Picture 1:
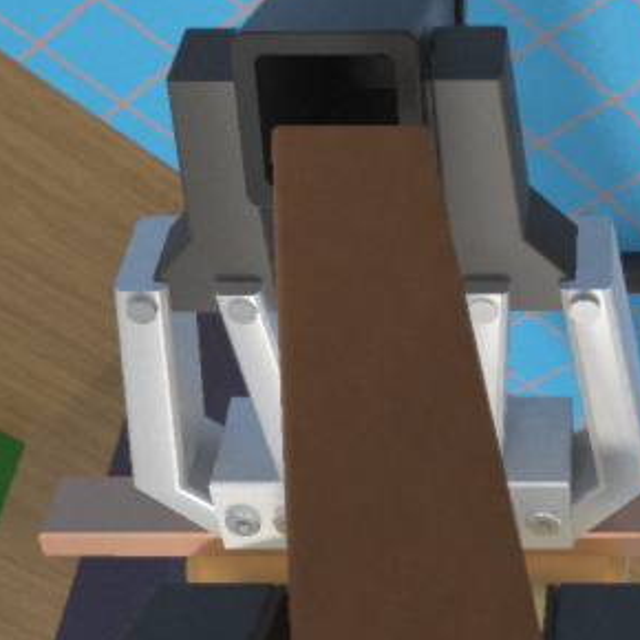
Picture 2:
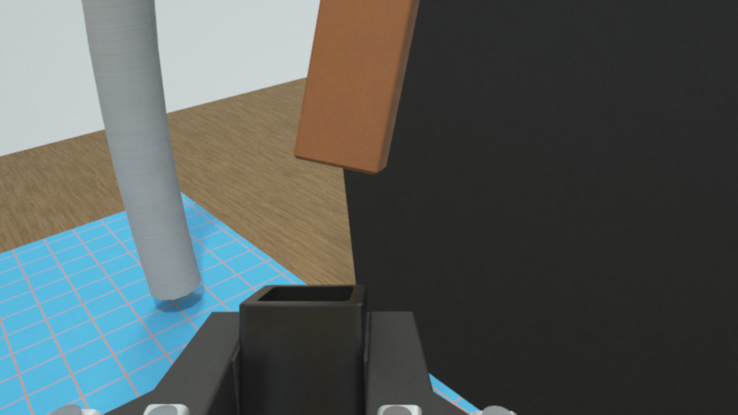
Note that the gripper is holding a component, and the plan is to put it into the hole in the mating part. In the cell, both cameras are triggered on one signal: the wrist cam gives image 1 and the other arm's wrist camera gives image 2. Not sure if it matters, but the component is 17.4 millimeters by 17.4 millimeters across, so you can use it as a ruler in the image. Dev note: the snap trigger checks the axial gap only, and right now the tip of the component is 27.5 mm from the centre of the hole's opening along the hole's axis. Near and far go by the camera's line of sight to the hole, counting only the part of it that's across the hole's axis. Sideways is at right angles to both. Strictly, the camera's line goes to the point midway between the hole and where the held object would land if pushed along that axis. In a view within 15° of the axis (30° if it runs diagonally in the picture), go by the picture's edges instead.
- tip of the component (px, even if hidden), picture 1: (350,191)
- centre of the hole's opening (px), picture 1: (329,121)
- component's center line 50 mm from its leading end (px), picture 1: (384,465)
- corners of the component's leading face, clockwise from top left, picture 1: (278,128), (423,128), (418,249), (280,252)
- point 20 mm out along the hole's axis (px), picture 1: (300,174)
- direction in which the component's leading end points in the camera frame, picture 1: [-0.19, -0.54, 0.82]
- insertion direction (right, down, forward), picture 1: [0.02, -0.41, 0.91]
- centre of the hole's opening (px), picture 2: (308,293)
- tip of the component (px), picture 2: (342,163)
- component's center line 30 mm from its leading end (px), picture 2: (369,19)
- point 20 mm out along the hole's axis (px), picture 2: (308,199)
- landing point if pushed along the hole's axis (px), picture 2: (342,292)
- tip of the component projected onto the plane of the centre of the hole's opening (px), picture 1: (383,116)
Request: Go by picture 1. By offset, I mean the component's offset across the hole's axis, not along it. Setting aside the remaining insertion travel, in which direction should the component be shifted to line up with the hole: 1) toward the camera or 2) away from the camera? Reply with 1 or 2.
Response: 2
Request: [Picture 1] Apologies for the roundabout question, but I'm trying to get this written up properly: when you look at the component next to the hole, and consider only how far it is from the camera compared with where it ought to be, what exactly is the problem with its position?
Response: It's too close to the camera
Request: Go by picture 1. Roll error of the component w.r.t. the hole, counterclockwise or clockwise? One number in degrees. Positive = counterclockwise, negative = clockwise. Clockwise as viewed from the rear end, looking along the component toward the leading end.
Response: -5
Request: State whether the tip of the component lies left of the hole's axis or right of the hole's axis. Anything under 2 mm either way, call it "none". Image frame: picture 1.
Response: right
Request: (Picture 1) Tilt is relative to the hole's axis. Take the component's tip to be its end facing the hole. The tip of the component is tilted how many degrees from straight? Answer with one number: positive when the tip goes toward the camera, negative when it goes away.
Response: +2°
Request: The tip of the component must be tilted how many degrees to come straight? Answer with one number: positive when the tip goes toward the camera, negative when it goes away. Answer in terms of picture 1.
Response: -2°
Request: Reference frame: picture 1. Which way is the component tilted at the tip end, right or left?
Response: Left
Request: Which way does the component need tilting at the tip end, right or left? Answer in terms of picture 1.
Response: Right
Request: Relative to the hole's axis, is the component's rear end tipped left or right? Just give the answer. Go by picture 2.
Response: right
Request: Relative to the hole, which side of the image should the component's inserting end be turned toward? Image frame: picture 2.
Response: Right
